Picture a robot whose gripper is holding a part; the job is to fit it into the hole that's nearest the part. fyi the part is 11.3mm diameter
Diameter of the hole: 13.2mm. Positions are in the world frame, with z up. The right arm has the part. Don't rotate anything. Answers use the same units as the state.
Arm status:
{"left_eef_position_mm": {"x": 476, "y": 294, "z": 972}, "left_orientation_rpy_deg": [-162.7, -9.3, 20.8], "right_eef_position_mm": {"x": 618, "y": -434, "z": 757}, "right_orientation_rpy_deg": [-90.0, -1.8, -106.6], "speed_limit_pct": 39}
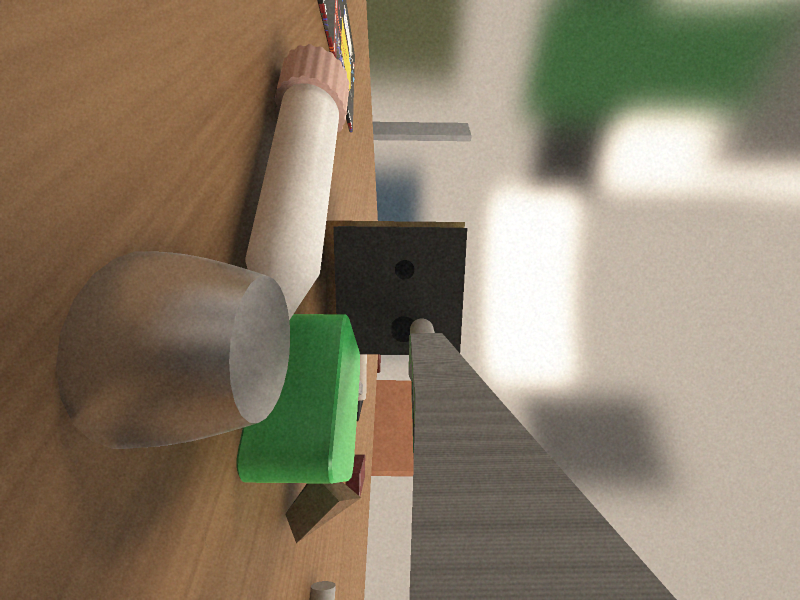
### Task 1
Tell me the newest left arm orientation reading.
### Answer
[-162.7, -9.3, 20.8]
